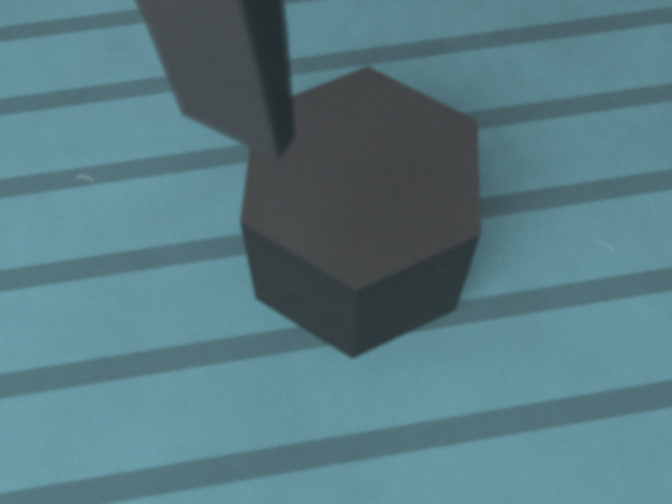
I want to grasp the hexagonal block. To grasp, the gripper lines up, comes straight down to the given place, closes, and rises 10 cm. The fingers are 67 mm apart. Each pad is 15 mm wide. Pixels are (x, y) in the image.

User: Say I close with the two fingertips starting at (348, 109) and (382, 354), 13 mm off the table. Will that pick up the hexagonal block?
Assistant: Yes.
